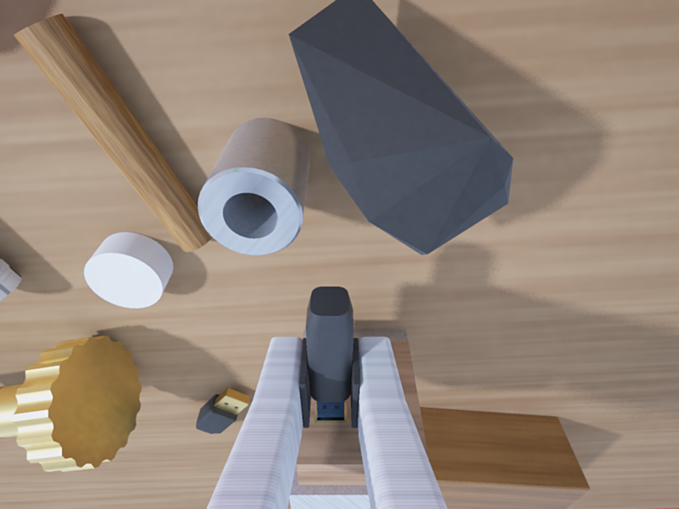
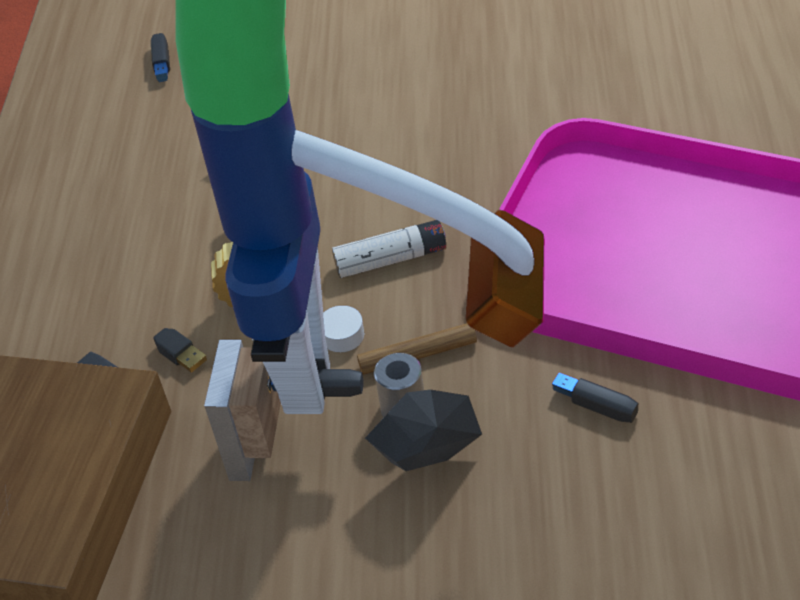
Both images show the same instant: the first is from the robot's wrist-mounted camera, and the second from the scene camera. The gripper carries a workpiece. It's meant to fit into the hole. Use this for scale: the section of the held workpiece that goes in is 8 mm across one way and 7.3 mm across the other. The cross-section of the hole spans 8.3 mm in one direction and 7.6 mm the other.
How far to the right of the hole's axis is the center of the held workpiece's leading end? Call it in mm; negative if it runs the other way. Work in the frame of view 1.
0
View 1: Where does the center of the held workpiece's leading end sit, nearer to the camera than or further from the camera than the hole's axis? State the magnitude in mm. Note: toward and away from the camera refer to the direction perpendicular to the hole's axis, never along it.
0 mm
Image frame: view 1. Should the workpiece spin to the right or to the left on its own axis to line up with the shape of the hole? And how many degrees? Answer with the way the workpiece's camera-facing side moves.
0 deg
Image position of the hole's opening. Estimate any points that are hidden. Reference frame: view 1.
(330, 408)
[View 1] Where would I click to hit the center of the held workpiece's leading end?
(331, 406)
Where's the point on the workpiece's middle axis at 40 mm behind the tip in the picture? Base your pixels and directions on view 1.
(329, 316)
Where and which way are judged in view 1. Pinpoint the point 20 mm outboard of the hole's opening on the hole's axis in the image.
(330, 369)
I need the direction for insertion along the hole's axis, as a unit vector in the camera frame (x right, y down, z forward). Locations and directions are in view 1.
[0.00, 0.78, 0.62]
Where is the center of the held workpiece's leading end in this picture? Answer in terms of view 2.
(273, 382)
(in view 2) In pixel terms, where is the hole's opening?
(270, 382)
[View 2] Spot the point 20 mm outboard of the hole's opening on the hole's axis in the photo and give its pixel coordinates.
(308, 382)
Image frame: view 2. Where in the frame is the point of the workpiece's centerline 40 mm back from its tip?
(350, 383)
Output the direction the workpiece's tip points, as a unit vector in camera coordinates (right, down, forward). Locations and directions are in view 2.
[-0.99, 0.01, 0.13]
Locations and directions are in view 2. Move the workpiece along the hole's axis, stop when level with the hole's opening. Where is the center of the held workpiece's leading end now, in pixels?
(270, 382)
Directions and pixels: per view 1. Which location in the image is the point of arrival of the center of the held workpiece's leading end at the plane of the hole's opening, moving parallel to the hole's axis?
(331, 409)
